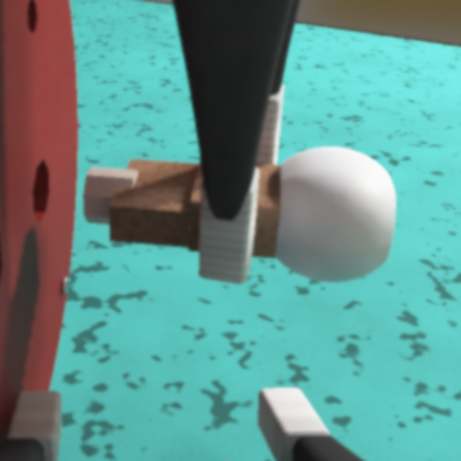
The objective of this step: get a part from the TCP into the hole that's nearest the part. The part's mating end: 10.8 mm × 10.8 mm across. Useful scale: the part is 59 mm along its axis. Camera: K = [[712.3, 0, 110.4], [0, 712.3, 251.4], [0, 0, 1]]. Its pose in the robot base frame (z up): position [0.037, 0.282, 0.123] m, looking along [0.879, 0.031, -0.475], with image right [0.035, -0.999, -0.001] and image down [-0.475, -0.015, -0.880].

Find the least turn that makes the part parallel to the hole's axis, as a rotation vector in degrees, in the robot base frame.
[0, 0, 0]
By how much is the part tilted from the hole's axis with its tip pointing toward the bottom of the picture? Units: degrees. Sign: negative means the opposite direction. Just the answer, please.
0
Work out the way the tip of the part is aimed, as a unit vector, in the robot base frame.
[0.15, 0.99, 0.00]
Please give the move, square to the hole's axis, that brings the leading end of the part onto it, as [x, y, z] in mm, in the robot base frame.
[-0.1, 0.0, 0.1]
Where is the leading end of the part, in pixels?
[88, 195]
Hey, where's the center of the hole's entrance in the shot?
[41, 191]
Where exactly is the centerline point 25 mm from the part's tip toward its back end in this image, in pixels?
[208, 204]
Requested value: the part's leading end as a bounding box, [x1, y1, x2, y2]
[82, 169, 93, 220]
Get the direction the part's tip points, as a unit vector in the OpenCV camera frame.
[-0.98, -0.09, 0.17]
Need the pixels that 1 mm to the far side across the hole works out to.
1.3
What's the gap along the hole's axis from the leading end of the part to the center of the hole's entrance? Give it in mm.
10.1 mm
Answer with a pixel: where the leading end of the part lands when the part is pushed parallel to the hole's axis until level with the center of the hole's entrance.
[41, 191]
